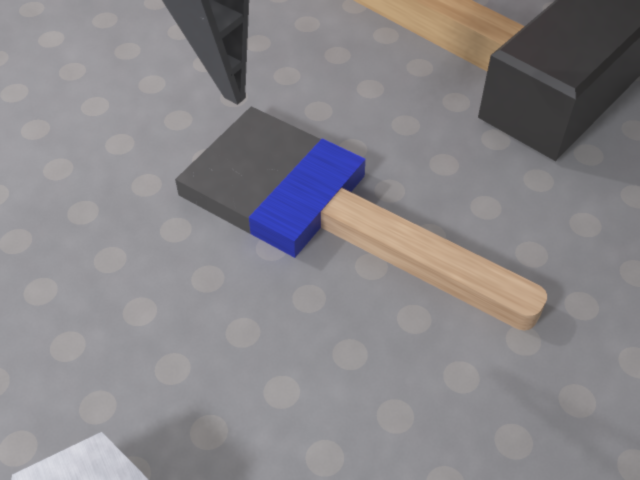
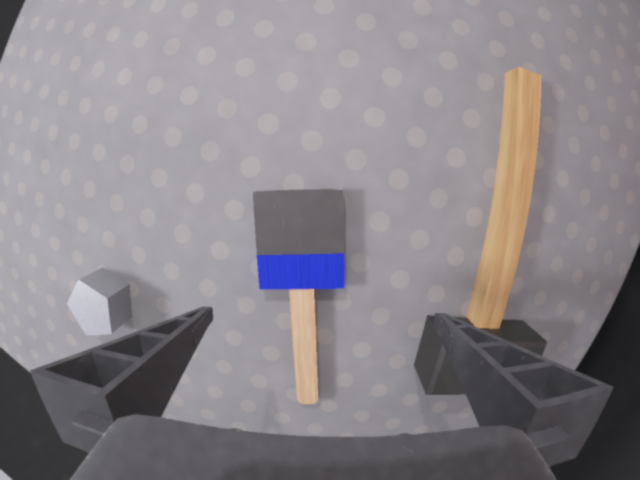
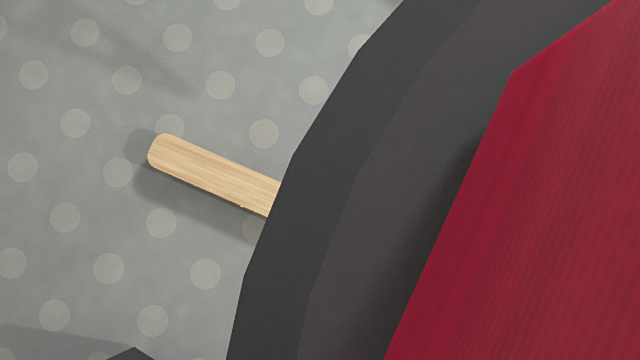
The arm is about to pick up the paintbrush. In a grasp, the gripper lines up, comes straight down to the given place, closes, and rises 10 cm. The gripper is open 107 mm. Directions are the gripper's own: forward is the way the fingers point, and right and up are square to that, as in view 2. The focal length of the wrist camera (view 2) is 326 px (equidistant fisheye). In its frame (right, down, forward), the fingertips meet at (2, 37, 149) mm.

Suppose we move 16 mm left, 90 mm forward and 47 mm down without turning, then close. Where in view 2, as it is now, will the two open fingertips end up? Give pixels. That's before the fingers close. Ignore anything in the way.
(236, 317) and (372, 322)

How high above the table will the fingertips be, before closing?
6 mm

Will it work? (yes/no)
yes

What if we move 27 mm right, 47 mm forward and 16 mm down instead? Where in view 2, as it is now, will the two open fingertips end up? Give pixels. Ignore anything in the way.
(280, 306) and (447, 308)

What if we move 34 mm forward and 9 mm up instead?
(231, 273) and (418, 278)

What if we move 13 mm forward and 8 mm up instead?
(219, 289) and (428, 295)

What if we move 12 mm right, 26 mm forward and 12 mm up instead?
(246, 273) and (442, 278)

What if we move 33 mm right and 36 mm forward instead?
(288, 290) and (466, 292)

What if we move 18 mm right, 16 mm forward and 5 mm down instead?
(255, 310) and (454, 313)

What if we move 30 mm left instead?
(159, 308) and (372, 320)

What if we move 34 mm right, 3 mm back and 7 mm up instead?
(281, 305) and (499, 305)
